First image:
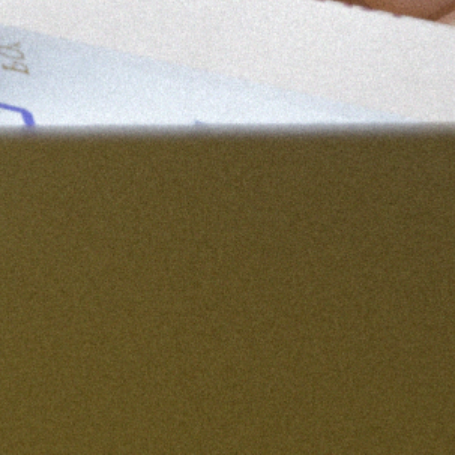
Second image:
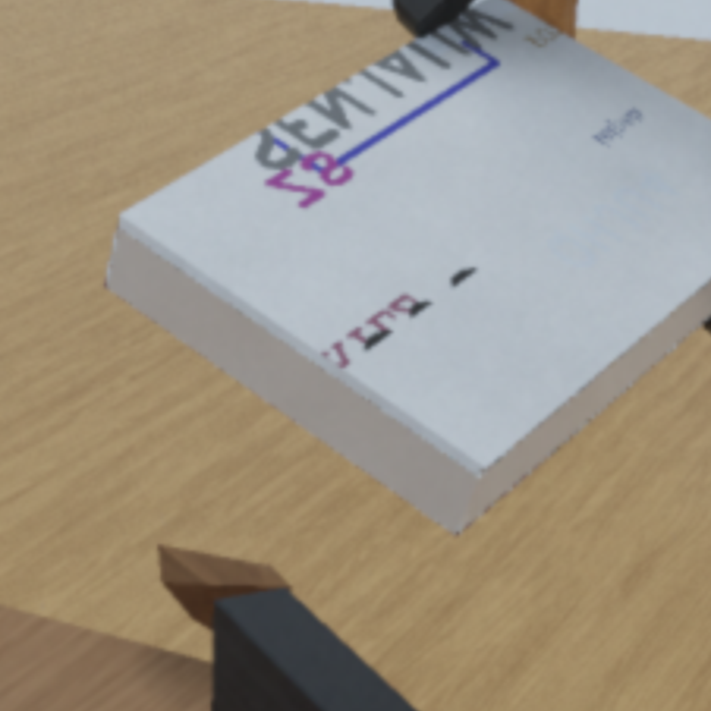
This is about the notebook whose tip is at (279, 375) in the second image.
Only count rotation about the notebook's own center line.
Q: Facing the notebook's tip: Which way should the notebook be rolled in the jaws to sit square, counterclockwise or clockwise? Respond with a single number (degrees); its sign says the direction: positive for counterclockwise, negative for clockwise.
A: -15
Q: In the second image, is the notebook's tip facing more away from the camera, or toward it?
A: toward
